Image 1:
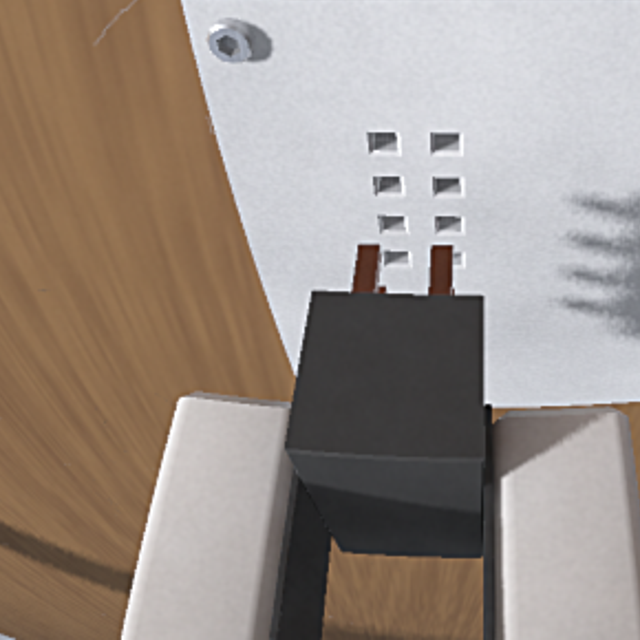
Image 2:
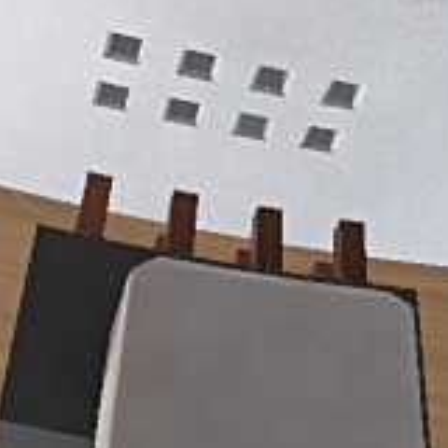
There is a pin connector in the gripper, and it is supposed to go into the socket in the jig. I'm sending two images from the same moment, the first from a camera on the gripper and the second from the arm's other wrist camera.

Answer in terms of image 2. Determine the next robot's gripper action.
It's lined up and straight, so slide it straight in.
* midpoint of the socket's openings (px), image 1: (420, 207)
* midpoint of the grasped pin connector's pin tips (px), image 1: (412, 311)
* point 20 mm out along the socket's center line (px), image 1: (411, 328)
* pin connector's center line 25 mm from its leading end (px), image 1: (400, 501)
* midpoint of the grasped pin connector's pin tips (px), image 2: (216, 228)
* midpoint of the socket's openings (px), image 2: (226, 97)
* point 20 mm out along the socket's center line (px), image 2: (214, 250)
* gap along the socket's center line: 17 mm
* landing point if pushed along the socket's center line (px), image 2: (226, 97)
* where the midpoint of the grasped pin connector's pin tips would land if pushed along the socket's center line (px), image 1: (420, 207)

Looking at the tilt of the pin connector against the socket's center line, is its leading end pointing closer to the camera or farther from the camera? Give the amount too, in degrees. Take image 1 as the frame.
closer, 0.1°
